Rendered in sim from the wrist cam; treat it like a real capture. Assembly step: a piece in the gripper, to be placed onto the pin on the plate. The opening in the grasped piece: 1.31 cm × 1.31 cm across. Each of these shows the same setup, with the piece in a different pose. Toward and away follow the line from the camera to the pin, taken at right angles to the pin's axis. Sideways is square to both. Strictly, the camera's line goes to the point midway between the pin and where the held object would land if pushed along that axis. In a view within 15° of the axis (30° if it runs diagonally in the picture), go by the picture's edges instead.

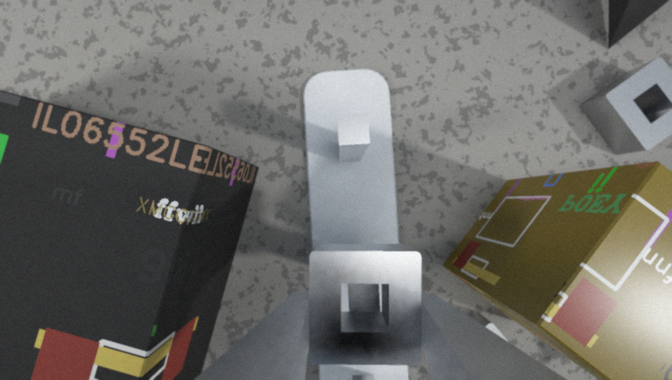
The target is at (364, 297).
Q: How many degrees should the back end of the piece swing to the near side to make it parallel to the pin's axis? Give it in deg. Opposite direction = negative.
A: 0

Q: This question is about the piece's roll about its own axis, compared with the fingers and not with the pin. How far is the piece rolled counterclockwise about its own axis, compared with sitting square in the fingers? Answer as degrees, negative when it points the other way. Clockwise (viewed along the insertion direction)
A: 0

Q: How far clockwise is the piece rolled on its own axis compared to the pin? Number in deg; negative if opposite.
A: 4

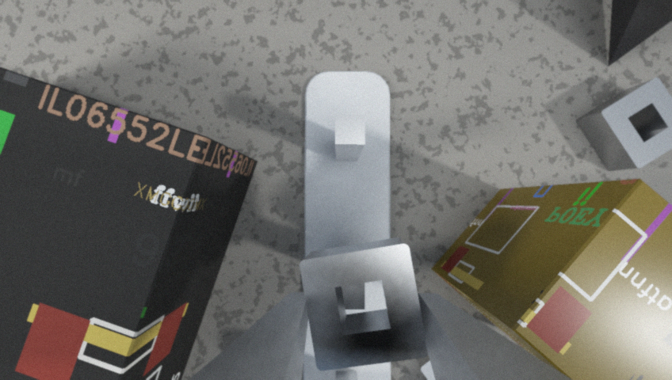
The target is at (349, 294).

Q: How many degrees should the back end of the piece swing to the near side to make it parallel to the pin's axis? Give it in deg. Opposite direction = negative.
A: -1

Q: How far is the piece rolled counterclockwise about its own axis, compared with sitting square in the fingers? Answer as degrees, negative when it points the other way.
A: 10

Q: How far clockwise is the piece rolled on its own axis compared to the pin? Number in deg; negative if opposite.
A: -10

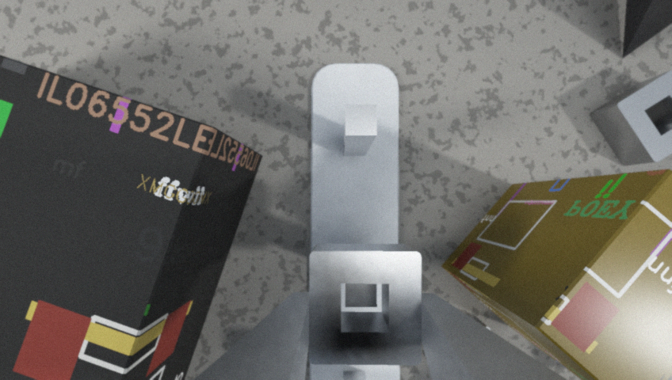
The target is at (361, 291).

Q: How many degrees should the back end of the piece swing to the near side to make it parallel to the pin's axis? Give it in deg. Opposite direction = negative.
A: 0

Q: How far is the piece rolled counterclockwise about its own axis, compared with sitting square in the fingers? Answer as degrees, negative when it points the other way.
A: 0

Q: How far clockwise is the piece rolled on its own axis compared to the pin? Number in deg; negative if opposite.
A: 0

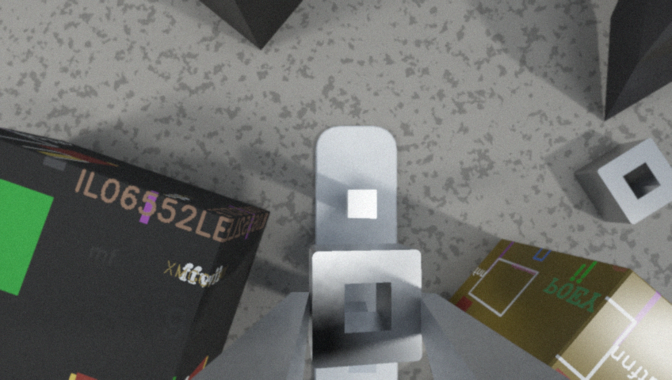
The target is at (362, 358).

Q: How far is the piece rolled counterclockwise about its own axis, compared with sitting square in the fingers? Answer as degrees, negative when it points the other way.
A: 0

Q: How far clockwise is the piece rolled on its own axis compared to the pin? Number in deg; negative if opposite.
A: 0

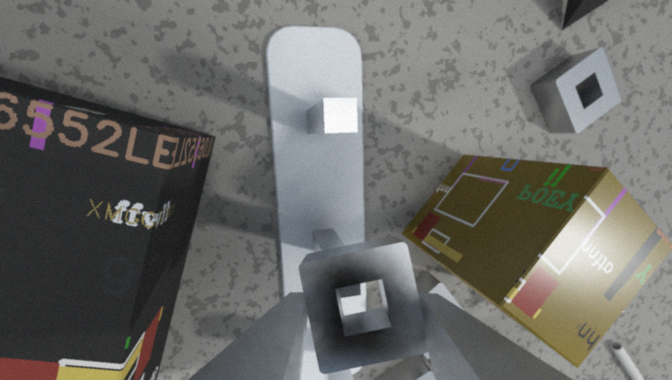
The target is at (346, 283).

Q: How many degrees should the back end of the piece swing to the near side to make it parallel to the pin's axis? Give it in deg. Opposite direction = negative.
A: -17

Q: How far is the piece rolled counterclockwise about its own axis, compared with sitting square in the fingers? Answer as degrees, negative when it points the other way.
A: 12

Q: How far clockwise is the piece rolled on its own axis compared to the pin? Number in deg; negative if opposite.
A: -9
